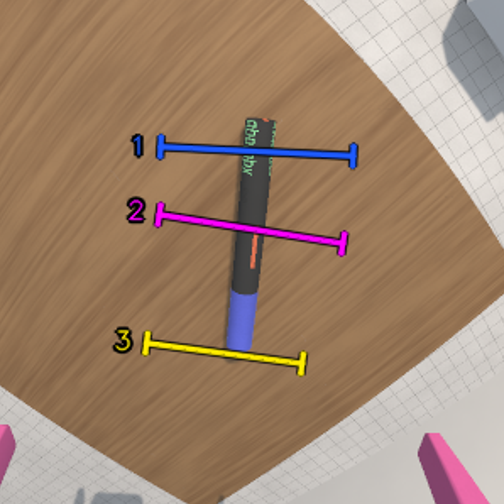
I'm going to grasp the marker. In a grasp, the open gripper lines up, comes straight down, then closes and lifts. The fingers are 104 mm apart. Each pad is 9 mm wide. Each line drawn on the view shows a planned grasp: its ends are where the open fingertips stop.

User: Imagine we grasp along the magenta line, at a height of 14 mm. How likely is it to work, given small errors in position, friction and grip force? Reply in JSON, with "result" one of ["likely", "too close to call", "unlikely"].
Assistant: {"result": "unlikely"}
